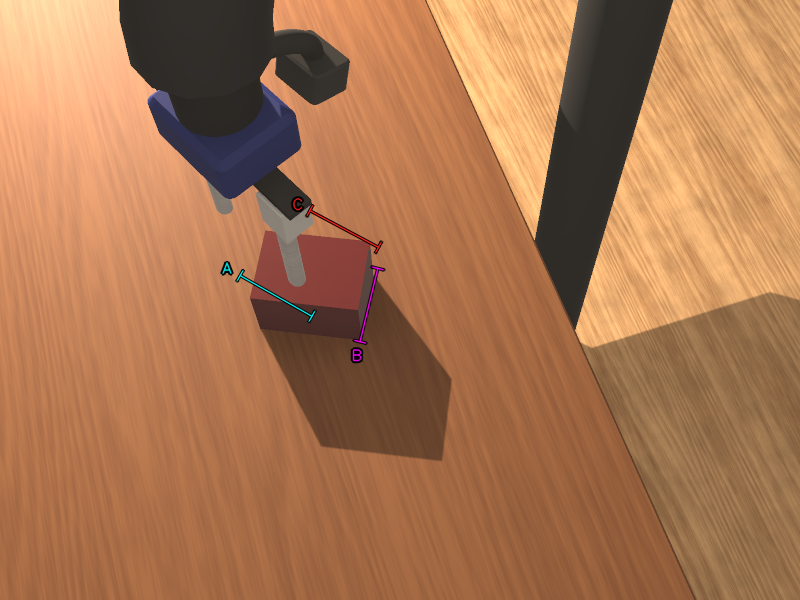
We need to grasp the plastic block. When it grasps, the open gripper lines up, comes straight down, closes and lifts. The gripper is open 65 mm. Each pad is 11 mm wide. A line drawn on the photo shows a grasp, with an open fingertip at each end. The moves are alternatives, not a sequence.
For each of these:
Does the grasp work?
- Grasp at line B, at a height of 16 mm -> No.
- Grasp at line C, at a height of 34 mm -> No.
